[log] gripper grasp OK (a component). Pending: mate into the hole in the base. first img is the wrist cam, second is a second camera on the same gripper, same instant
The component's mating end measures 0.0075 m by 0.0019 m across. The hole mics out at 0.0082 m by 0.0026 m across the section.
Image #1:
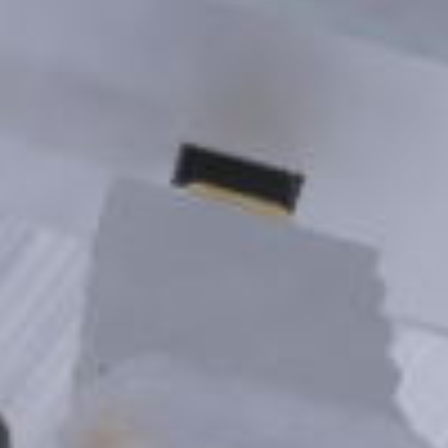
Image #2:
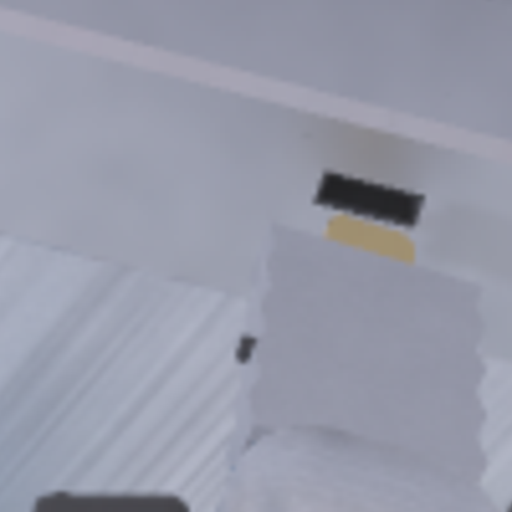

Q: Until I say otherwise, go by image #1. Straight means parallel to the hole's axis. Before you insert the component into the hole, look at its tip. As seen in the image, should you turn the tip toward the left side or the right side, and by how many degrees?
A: The right side, 2 degrees
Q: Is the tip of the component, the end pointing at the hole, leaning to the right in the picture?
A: No
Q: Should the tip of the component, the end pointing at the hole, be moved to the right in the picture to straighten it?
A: Yes
